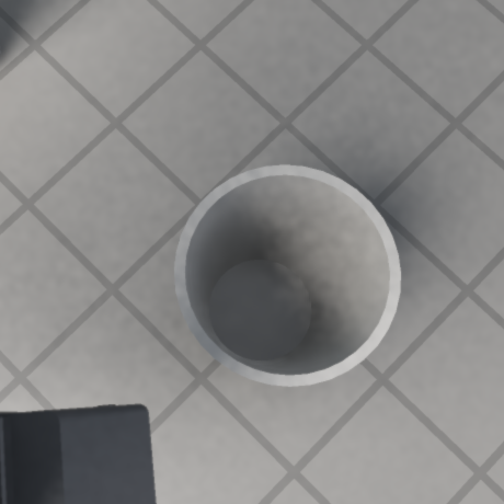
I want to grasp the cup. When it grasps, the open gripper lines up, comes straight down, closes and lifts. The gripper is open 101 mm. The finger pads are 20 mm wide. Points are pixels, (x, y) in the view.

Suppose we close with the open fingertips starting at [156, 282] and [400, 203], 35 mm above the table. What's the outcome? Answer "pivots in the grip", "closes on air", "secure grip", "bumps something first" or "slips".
secure grip
